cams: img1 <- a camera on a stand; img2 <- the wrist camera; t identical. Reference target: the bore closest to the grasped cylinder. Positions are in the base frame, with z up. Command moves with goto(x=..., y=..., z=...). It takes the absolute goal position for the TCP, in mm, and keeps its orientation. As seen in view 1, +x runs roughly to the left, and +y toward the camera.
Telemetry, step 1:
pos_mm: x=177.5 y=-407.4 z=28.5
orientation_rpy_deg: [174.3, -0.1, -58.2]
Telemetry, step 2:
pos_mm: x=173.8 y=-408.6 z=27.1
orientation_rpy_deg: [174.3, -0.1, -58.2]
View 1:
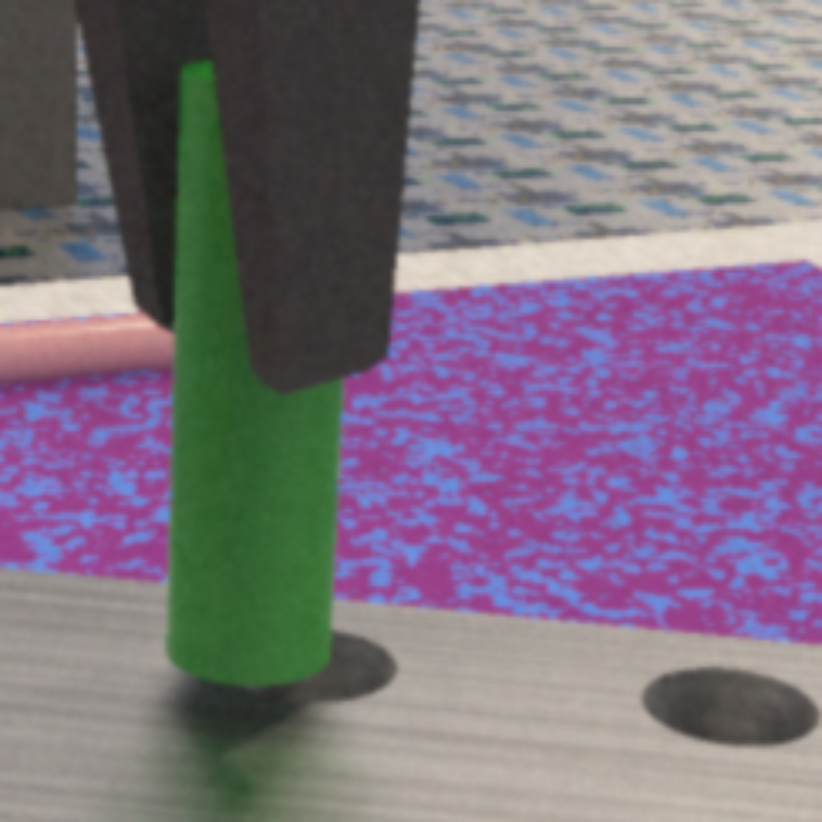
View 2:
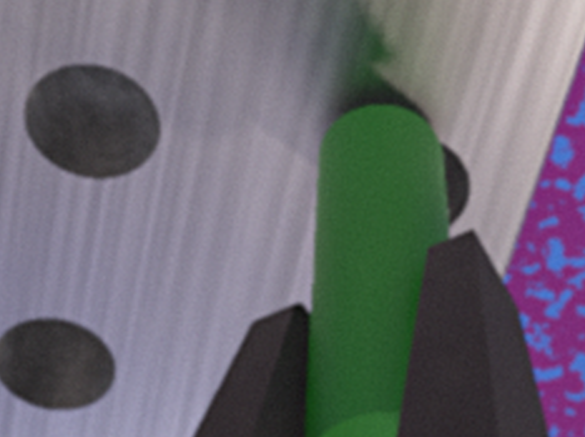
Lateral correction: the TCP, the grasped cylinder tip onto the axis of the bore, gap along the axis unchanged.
goto(x=167.8, y=-412.2, z=27.1)

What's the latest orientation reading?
[174.3, -0.1, -58.2]

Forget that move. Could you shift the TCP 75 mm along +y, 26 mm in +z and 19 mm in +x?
goto(x=192.8, y=-333.6, z=53.1)
